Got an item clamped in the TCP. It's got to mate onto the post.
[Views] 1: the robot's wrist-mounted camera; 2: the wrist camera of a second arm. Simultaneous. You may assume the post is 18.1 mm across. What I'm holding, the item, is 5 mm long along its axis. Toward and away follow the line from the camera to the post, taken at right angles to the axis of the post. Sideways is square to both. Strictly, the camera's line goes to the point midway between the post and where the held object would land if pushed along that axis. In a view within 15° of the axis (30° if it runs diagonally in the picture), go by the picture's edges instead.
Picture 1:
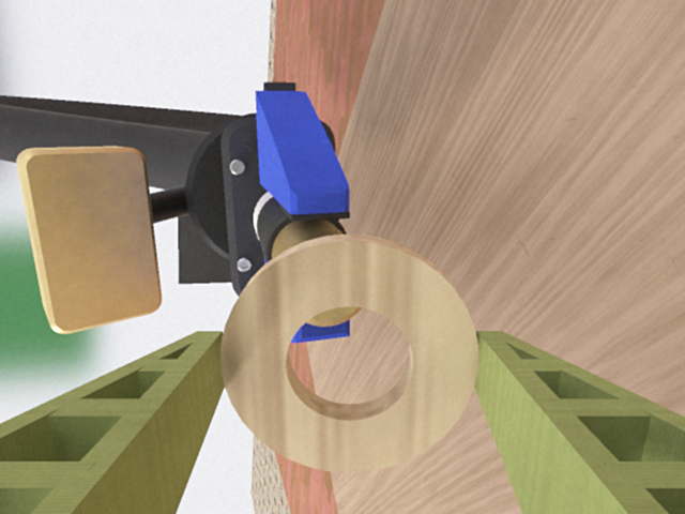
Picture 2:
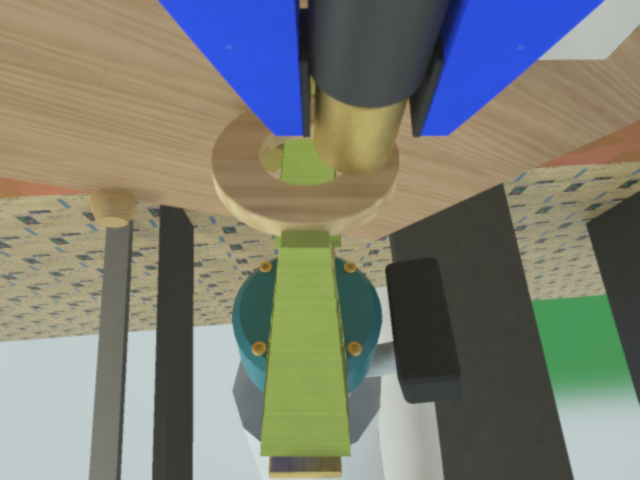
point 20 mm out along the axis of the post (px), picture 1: [361, 334]
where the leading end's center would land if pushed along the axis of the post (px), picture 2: [305, 137]
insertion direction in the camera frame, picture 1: [-0.26, -0.27, 0.93]
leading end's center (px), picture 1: [349, 351]
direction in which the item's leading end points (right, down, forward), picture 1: [0.00, -0.27, 0.96]
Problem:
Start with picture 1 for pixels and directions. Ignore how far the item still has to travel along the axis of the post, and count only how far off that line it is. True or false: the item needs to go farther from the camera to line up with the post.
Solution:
False
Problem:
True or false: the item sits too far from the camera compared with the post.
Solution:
True
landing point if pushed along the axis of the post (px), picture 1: [341, 337]
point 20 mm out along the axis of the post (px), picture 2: [345, 188]
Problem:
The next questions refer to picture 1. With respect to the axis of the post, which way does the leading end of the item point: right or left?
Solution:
right
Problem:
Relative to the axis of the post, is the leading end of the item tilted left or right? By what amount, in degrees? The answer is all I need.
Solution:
right, 13 degrees
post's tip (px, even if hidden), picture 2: [352, 145]
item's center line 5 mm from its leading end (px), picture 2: [305, 167]
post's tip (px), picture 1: [331, 287]
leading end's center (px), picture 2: [305, 152]
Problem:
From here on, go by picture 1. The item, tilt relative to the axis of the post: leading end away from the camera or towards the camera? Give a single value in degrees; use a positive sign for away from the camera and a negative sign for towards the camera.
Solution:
8
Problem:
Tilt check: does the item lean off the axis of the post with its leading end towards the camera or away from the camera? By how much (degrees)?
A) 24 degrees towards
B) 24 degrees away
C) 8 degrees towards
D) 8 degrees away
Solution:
D
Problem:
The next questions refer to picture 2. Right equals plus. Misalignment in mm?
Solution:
-11 mm
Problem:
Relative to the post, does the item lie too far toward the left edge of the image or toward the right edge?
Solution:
It lies too far toward the left edge.
